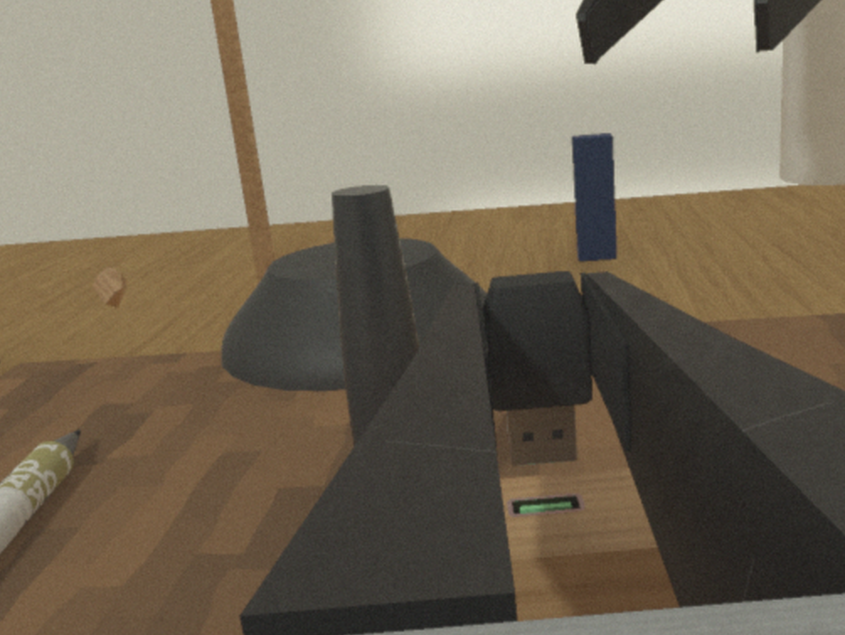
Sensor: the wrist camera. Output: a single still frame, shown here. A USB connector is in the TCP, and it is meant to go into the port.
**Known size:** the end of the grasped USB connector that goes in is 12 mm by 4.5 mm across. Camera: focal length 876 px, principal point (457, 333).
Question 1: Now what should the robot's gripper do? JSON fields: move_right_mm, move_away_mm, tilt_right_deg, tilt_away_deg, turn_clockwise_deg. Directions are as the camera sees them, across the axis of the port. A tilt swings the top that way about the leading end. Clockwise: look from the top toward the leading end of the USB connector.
{"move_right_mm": -0.1, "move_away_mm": 1.3, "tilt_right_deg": 0, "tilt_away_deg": 0, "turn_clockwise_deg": 0}

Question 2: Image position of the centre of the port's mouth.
(545, 504)

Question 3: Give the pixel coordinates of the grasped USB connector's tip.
(543, 458)

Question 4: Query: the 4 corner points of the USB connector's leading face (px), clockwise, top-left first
(509, 455), (574, 450), (577, 461), (511, 467)

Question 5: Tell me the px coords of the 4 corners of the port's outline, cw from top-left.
(511, 501), (576, 495), (580, 508), (513, 514)

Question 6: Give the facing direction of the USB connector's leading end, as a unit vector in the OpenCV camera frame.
[0.09, 0.94, 0.32]

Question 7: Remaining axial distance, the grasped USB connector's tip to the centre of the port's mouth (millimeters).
10 mm

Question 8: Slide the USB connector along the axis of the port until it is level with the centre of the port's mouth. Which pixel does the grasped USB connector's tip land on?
(546, 508)
